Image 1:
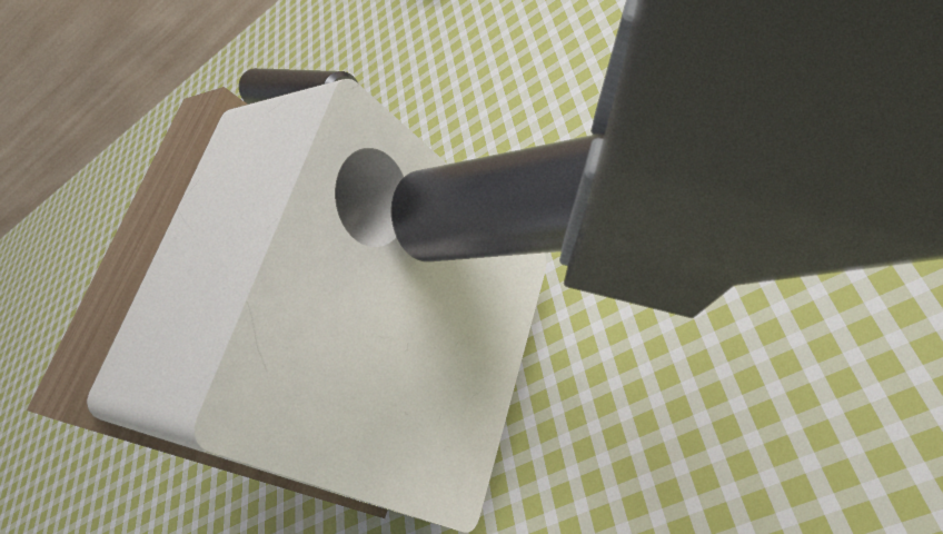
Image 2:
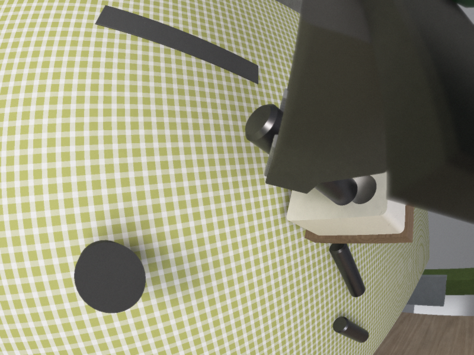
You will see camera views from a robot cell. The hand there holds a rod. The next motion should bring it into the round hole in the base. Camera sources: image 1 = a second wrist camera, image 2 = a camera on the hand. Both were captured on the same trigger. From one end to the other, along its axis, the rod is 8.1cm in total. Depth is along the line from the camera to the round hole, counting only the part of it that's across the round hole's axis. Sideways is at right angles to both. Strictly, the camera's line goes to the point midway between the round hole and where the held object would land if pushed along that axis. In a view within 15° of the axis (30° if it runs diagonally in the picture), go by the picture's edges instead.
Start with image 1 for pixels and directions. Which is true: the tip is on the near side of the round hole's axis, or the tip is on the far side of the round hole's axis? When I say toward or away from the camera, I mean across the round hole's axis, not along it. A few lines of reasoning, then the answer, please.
Image 1: tip at [418, 217], round hole at [373, 197]
Image 2: tip at [345, 192], round hole at [362, 189]
Let g be the gap along the axis, d the offset away from image 1's camera, and s the offset downward in image 1
s ≈ 4.7 mm
In image 1 it looks 8.9 mm out along the axis: 0.68 g + 0.73 d - 0.02 s = 8.9
In image 2 it looks 9.1 mm across the axis (down is positive): 0.98 d - 0.2 s = 9.1
Solving: g = 2.2 mm, d = 10.2 mm
=> far side
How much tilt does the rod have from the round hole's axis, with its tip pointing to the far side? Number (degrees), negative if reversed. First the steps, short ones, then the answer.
If it were straight, the rod would be seen about 46° from end-on
It's seen about 44° from end-on
Its rear end leans 46 - 44 = 2° to the near side, so its tip points to the far side
=> +2
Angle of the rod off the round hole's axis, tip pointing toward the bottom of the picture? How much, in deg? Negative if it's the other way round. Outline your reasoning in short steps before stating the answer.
Tip at [418, 217]
30 mm back along its center line: [533, 201]
If it were straight, that would be at [537, 208]
The difference has a component of 7.8 px toward the top of the picture
At about 5.51 px/mm, that's 7.8 / 5.51 = 1.4 mm
Its rear end leans asin(1.4 / 30) = 3° that way, so its tip points toward the bottom of the picture
=> +3
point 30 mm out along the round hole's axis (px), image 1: [491, 185]
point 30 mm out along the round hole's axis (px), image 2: [338, 166]
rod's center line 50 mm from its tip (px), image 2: [300, 154]
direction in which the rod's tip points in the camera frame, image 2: [0.75, 0.42, 0.52]
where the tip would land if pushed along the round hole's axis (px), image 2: [346, 193]
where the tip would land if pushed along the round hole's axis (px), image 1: [411, 217]
